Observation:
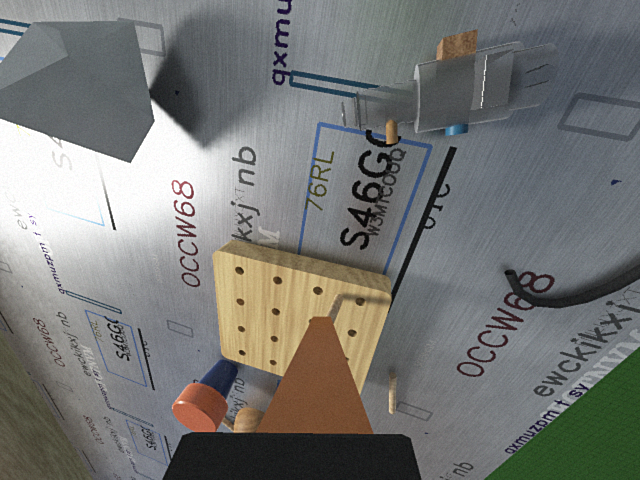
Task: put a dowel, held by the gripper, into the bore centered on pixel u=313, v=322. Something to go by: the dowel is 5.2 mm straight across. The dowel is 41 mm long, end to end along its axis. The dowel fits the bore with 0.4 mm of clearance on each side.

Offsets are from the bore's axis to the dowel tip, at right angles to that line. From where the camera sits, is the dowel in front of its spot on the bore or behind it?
in front
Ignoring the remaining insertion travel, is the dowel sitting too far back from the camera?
No.
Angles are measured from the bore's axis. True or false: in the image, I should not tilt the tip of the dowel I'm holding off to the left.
False
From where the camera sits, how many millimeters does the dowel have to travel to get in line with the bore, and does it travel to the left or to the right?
10.5 mm, to the left
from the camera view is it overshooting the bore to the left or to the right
to the right
